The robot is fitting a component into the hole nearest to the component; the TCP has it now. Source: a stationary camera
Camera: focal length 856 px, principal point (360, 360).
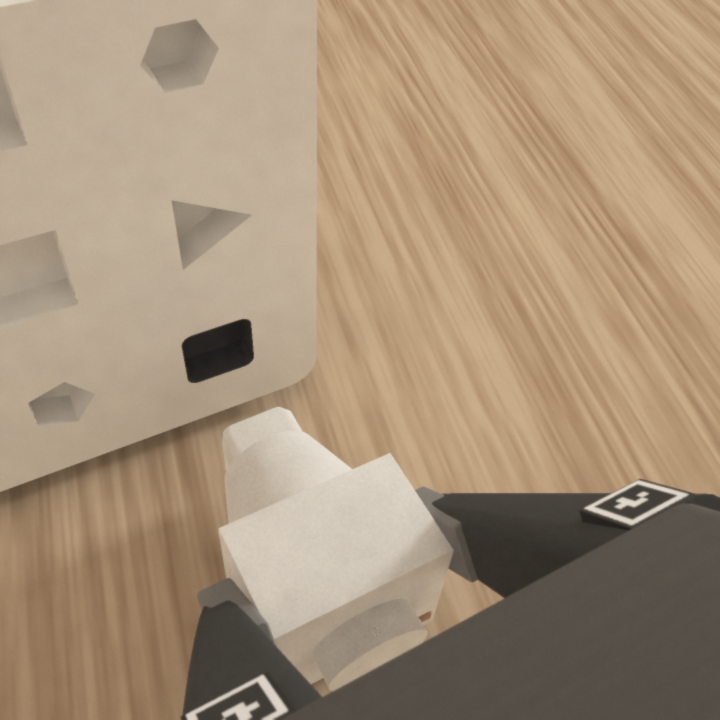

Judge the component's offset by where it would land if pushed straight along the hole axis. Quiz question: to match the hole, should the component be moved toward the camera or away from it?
Toward it
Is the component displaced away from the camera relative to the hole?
Yes
